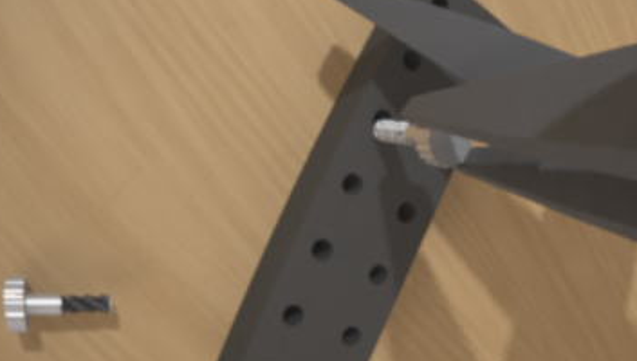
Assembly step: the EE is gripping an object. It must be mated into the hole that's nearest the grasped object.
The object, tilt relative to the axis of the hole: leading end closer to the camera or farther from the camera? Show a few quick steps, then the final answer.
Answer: If it were straight, the object would be seen about 29° from end-on
It's seen about 35° from end-on
Its rear end leans 35 - 29 = 6° farther from the camera, so its leading end points closer to the camera
So: closer
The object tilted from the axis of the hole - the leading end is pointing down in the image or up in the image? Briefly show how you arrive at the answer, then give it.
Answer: Leading end at (382, 130)
30 mm back along its center line: (434, 136)
If it were straight, that would be at (426, 133)
The difference has a component of 3.0 px down in the image
At about 3.03 px/mm, that's 3.0 / 3.03 = 1.0 mm
Its rear end leans asin(1.0 / 30) = 2° that way, so its leading end points up in the image
So: up
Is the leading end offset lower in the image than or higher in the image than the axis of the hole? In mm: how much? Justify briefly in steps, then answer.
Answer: Leading end at (382, 130), hole at (382, 120)
Gap along the axis ≈ 1.8 mm
Pushed straight in, it lands at (380, 130)
Its miss has a component of 9.8 px down in the image
Scale that way ≈ 2.66 px/mm
Offset = 9.8 / 2.66 = 3.7 mm
So: lower, 3.7 mm
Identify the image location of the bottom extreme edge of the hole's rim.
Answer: (382, 131)
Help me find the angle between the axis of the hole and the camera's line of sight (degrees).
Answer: 29 degrees
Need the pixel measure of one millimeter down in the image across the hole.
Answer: 2.7
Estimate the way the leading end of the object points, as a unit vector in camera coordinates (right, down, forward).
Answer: [-0.67, -0.12, 0.73]
